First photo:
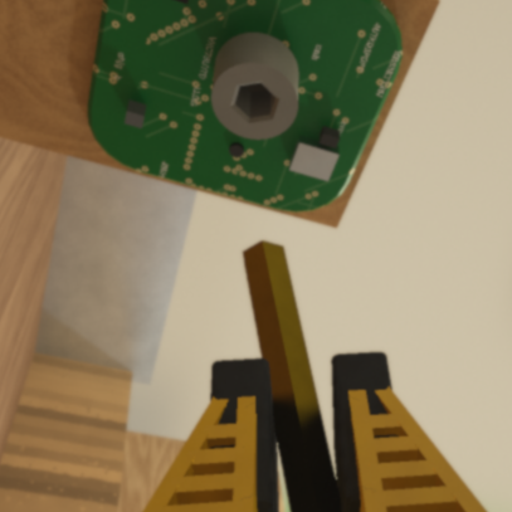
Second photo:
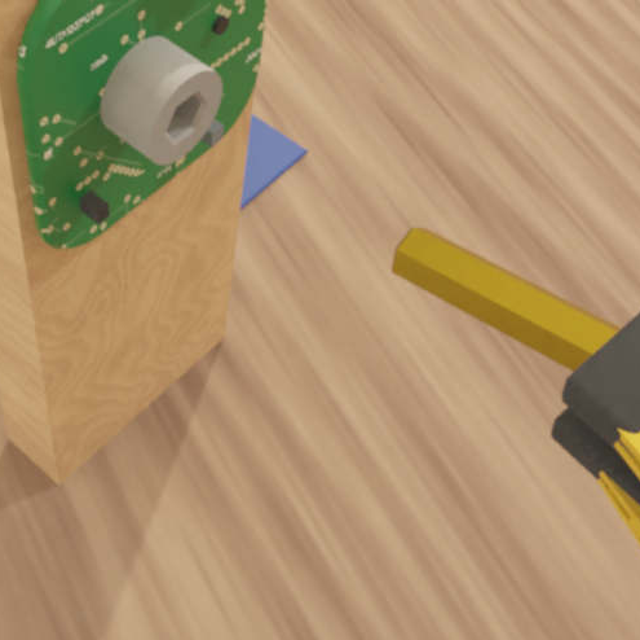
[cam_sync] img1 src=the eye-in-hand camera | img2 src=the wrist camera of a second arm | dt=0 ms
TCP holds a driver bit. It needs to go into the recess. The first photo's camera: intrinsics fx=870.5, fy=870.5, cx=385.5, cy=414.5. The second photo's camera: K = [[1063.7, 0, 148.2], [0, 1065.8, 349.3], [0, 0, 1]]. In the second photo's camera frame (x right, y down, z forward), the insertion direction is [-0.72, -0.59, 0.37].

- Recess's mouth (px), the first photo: [255, 102]
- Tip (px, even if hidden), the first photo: [263, 255]
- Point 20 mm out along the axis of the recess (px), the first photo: [250, 171]
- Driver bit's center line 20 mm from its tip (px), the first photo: [283, 353]
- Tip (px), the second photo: [406, 248]
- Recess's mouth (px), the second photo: [186, 118]
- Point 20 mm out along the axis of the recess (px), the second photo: [290, 192]
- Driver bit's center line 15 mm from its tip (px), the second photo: [506, 301]
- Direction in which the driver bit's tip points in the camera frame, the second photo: [-0.70, -0.49, 0.52]
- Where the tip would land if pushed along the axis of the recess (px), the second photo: [191, 100]
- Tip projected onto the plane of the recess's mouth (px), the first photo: [269, 111]

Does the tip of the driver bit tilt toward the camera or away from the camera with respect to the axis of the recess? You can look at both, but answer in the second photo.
Away

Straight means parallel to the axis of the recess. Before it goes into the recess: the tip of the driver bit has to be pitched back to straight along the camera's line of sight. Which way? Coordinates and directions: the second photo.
Toward the lens

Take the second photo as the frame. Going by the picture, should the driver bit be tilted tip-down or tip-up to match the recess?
tip-up

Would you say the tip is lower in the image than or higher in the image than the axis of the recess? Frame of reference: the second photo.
Higher

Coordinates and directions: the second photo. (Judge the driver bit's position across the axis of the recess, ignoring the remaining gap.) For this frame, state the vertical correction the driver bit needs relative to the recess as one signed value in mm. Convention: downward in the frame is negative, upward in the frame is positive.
-3 mm

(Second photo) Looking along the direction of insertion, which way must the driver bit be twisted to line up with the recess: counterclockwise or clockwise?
clockwise

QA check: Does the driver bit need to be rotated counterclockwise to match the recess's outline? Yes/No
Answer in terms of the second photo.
No

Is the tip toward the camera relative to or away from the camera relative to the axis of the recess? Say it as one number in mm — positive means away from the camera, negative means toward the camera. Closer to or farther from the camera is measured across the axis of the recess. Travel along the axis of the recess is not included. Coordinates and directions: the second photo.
-2

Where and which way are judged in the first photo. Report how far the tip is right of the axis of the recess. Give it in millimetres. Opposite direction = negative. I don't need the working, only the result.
3
